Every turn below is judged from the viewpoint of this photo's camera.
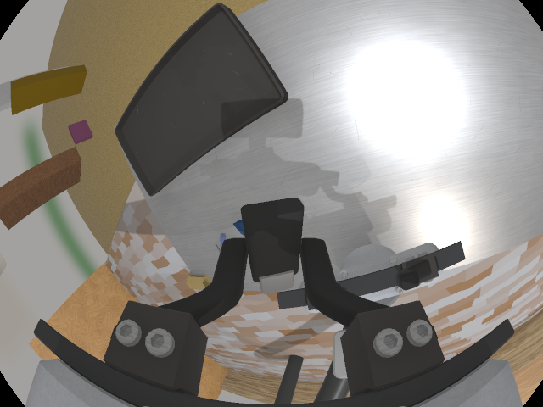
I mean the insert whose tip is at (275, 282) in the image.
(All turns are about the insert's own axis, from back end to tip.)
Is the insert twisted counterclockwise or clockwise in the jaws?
Counterclockwise
